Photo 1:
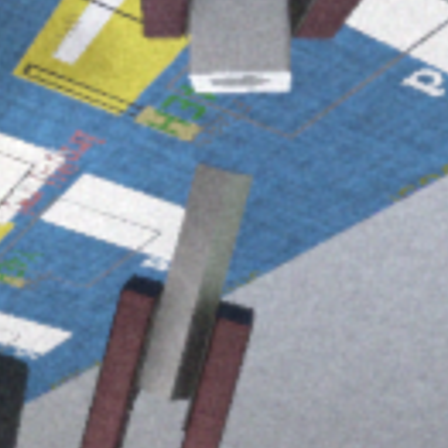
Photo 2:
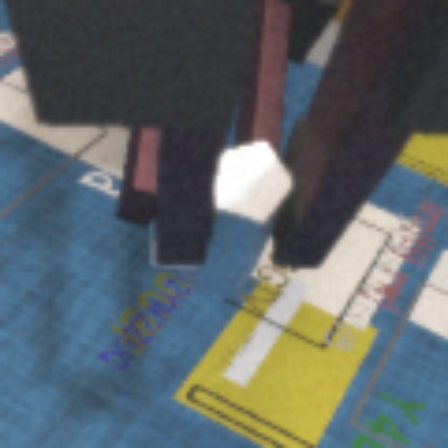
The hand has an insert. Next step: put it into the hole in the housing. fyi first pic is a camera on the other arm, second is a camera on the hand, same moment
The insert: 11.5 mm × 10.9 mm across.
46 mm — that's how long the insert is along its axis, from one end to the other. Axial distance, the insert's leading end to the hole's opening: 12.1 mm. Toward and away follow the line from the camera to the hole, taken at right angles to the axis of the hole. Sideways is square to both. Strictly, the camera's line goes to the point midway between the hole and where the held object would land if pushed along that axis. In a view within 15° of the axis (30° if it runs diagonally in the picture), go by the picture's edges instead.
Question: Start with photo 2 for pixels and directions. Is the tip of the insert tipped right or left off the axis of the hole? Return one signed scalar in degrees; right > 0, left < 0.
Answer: +7
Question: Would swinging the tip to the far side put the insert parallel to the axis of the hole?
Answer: No
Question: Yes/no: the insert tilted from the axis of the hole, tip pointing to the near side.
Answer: No
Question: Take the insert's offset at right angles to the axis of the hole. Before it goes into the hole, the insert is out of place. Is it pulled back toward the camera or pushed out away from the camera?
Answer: Pulled back
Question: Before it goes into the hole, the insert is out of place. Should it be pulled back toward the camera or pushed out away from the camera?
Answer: Pushed out
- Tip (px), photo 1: (223, 168)
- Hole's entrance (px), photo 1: (240, 83)
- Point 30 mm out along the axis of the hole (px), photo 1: (242, 262)
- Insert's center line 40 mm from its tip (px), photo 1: (171, 360)
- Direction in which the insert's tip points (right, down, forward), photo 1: [0.25, -0.96, -0.10]
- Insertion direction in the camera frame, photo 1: [0.00, -0.99, 0.11]
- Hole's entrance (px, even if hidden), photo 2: (218, 190)
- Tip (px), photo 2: (222, 270)
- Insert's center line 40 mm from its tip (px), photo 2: (245, 197)
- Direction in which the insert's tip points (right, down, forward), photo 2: [-0.01, 0.15, 0.99]
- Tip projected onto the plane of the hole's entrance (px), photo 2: (200, 294)
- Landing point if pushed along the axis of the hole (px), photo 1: (222, 107)
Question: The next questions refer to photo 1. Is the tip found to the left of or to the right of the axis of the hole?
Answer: Left
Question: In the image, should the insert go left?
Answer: No
